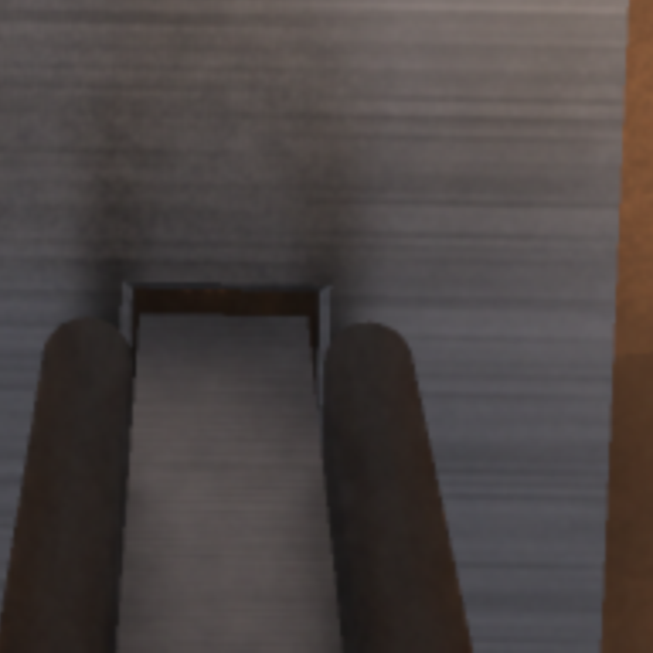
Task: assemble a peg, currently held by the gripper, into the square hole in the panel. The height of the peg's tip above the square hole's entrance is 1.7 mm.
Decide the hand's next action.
It's lined up and straight, so push it straight in.
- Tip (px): (221, 395)
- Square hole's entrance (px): (224, 383)
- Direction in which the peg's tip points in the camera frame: [0.00, -0.16, 0.99]
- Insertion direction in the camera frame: [0.00, -0.16, 0.99]
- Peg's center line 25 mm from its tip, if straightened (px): (225, 623)
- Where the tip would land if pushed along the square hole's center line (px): (221, 383)
